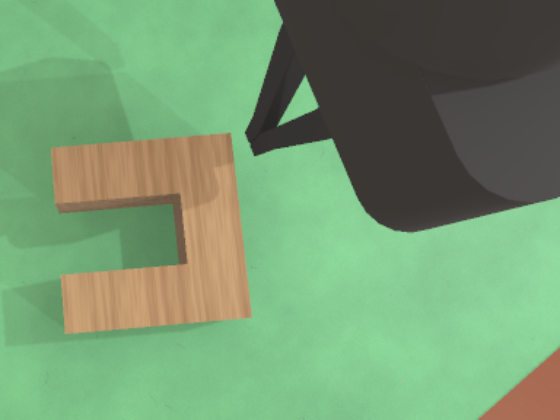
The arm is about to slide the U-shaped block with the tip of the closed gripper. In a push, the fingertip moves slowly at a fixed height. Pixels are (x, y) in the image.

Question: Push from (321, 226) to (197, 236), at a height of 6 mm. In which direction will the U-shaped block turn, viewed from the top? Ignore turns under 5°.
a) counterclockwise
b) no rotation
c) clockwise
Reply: b
